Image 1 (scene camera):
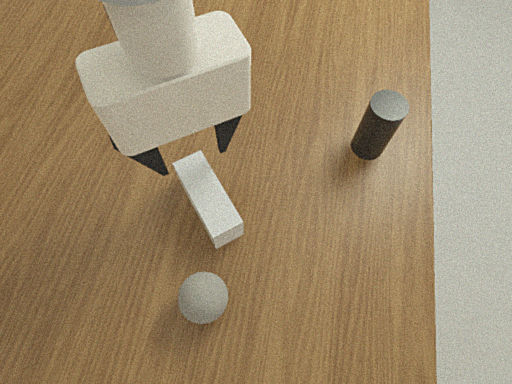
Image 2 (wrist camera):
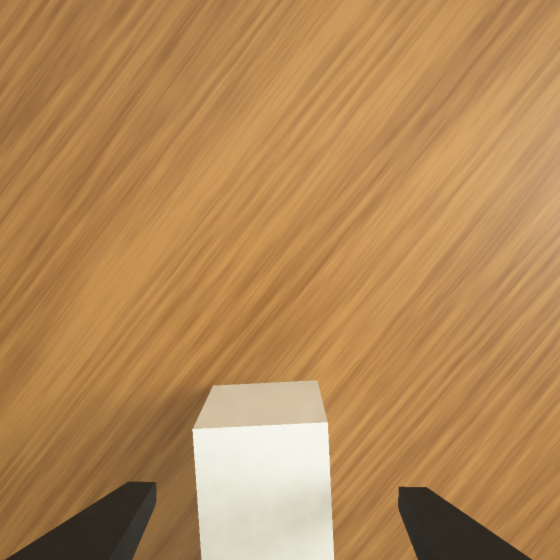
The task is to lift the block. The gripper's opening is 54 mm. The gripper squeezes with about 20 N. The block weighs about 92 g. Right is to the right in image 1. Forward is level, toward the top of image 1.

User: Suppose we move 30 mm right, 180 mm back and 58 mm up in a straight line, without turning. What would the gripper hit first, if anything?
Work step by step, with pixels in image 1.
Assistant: Path of the gripper's tip: (194, 161) to (207, 365)
Height above the table: 42 mm to 100 mm
Nothing is in the way.
Answer: Nothing
